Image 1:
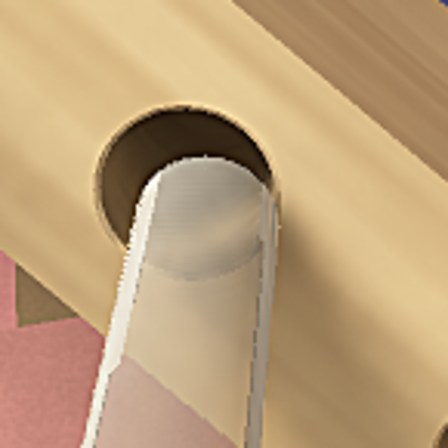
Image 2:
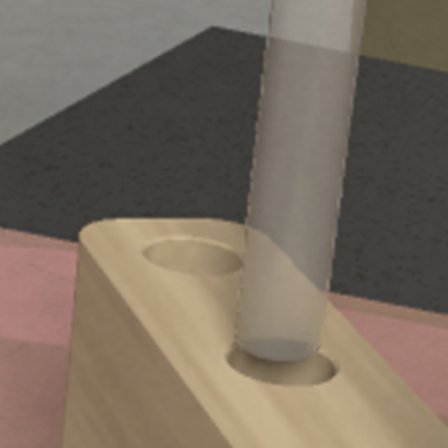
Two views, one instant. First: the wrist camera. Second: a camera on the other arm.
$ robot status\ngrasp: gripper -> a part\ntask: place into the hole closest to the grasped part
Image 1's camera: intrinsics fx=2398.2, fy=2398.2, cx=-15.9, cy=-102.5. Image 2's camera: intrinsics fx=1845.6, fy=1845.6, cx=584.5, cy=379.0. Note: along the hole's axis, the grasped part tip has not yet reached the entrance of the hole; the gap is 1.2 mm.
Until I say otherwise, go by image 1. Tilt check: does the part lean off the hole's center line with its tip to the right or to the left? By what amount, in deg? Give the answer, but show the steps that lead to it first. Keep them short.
Tip at (207, 218)
30 mm back along its center line: (182, 382)
If it were straight, that would be at (174, 380)
The difference has a component of 8.2 px to the right
At about 14.21 px/mm, that's 8.2 / 14.21 = 0.6 mm
Its rear end leans asin(0.6 / 30) = 1° that way, so its tip points to the left
=> 1° left
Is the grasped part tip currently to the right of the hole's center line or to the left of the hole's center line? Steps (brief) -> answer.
Tip at (207, 218), hole at (186, 193)
Gap along the axis ≈ 1.2 mm
Pushed straight in, it lands at (208, 213)
Its miss has a component of 26.0 px to the right
Scale that way ≈ 12.09 px/mm
Offset = 26.0 / 12.09 = 2.2 mm
=> right
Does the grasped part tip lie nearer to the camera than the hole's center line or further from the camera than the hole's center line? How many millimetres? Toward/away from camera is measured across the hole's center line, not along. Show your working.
Image 1: tip at (207, 218), hole at (186, 193)
Image 2: tip at (277, 345), hole at (282, 361)
Let g be the gap along the axis, d the offset away from image 1's camera, and s the offset to the right in image 1
s ≈ 2.1 mm
In image 1 it looks 1.6 mm out along the axis: 0.38 g + 0.92 d - 0.01 s = 1.6
In image 2 it looks 2.0 mm out along the axis: 0.91 g + 0.33 d + 0.25 s = 2.0
Solving: g = 1.2 mm, d = 1.3 mm
=> 1.3 mm further
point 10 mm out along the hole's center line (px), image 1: (175, 240)
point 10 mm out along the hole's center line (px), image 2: (291, 293)
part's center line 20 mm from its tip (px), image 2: (293, 207)
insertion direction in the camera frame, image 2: [-0.19, 0.90, 0.40]
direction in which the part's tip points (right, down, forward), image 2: [-0.17, 0.90, 0.39]
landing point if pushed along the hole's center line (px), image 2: (276, 353)
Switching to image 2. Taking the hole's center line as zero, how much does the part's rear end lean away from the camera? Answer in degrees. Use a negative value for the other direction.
1
